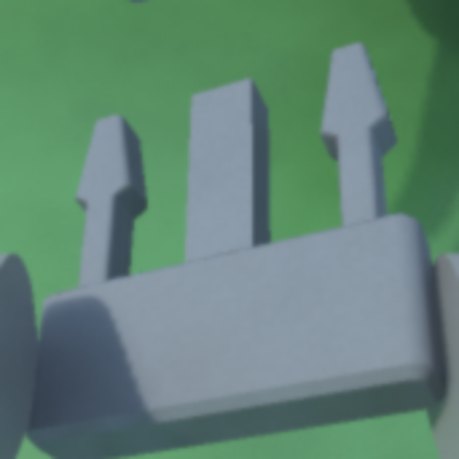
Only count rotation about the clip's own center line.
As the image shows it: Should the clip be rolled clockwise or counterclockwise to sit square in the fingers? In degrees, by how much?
21.7 degrees clockwise
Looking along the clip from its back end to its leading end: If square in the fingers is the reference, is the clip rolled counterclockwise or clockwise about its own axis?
counterclockwise
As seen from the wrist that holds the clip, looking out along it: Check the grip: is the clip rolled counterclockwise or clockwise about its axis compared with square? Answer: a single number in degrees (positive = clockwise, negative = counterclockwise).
-21.7
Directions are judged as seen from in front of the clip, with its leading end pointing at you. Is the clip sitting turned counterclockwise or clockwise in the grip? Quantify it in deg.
21.7 degrees clockwise
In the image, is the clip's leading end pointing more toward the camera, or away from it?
away
